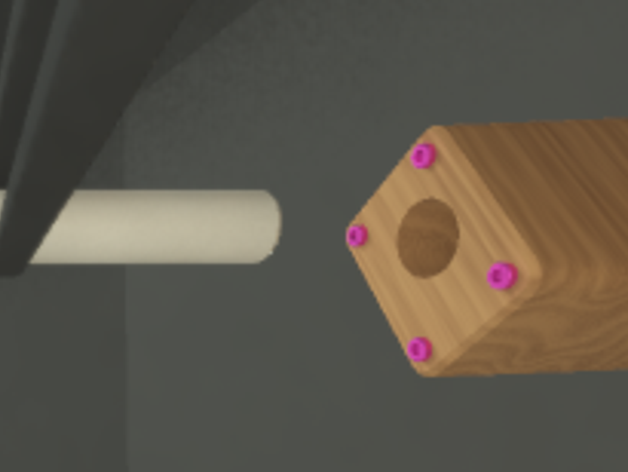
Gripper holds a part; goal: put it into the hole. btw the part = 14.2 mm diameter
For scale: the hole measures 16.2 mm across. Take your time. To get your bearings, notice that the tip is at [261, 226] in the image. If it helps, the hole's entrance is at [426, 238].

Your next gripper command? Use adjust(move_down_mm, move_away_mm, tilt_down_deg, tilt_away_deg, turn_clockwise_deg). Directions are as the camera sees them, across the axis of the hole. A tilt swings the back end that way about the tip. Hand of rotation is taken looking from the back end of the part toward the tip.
adjust(3.6, 5.5, 2, 0, 0)
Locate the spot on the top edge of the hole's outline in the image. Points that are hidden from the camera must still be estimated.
[429, 198]
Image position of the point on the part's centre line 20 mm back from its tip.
[160, 226]
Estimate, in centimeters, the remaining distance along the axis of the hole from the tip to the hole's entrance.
3.7 cm
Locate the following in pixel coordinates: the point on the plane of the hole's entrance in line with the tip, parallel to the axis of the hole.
[449, 219]
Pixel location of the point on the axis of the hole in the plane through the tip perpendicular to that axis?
[245, 245]
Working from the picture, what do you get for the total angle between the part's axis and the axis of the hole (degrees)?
2°
